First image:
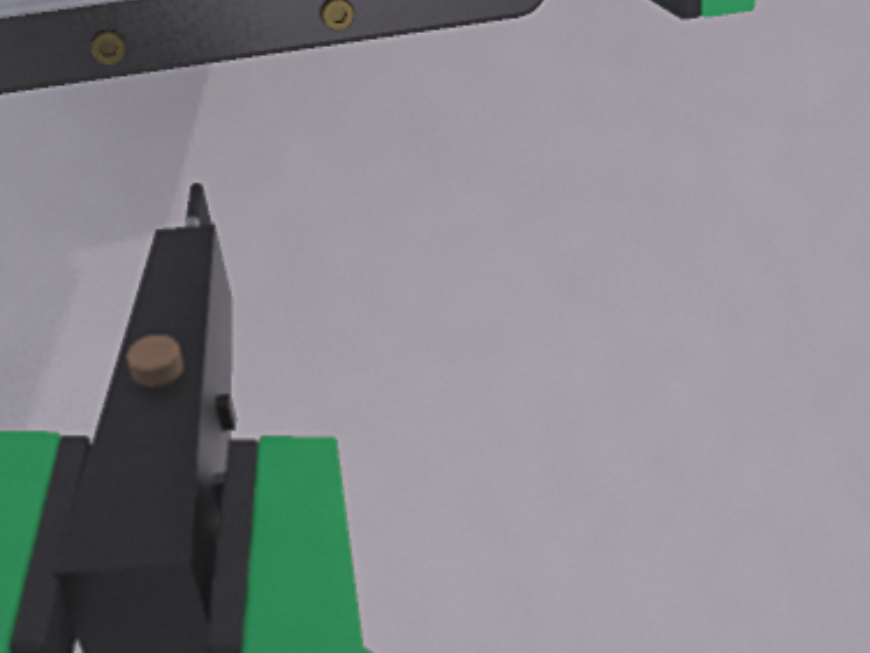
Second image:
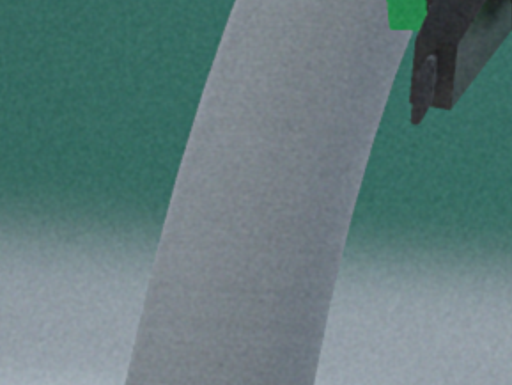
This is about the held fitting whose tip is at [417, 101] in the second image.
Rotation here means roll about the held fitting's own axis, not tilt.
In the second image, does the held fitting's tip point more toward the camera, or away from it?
toward
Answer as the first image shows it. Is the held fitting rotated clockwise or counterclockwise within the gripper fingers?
counterclockwise
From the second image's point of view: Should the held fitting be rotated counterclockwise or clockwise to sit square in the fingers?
counterclockwise
